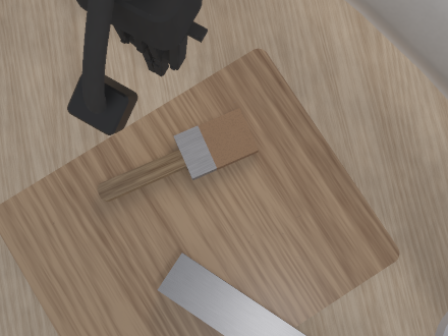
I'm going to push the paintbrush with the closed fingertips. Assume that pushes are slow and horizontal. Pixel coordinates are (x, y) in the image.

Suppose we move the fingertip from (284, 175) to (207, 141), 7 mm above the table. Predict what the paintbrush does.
It slides, and turns counterclockwise by about 25° (seen from above).
